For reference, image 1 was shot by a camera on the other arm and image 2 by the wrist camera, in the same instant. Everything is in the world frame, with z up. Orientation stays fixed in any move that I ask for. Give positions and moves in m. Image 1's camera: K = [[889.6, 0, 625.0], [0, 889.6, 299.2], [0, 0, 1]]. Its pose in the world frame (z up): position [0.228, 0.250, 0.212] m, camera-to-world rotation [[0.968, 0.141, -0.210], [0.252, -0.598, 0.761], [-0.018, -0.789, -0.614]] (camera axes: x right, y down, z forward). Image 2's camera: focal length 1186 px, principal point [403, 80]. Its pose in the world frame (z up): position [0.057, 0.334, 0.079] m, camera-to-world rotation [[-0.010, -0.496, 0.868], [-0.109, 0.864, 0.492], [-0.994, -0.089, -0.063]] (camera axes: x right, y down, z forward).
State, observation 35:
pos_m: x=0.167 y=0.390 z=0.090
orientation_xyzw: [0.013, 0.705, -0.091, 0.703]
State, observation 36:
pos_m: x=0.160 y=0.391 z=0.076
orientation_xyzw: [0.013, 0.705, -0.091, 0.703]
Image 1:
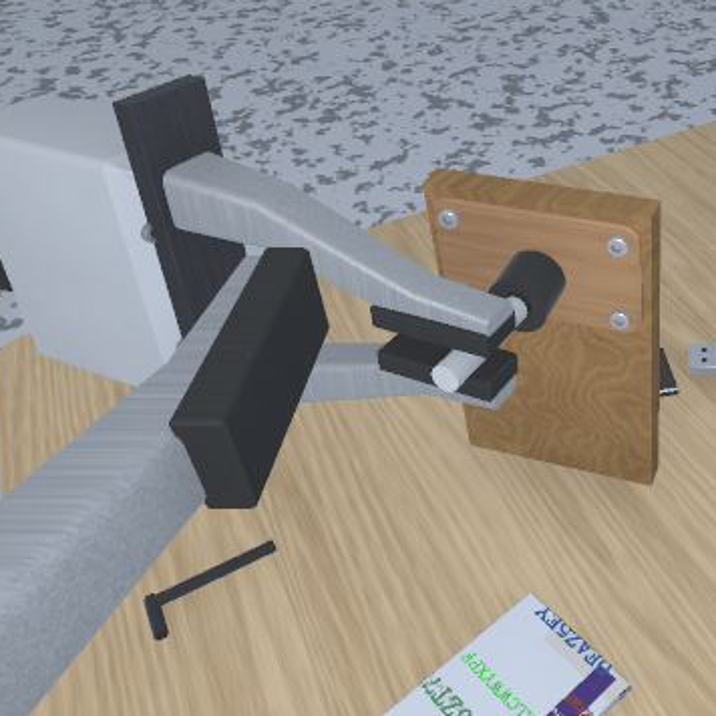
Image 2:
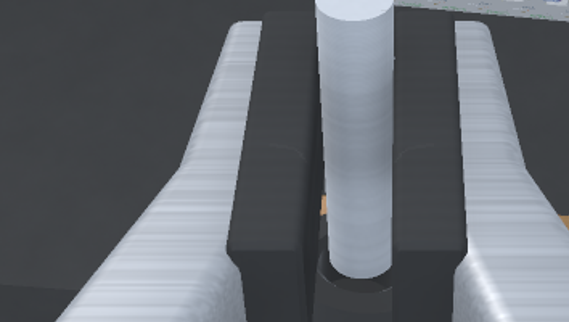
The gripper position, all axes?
x=0.160 y=0.391 z=0.076
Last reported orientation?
[0.013, 0.705, -0.091, 0.703]
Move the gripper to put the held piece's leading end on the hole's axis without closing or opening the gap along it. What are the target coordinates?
x=0.160 y=0.391 z=0.076
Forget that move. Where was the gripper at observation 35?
x=0.167 y=0.390 z=0.090
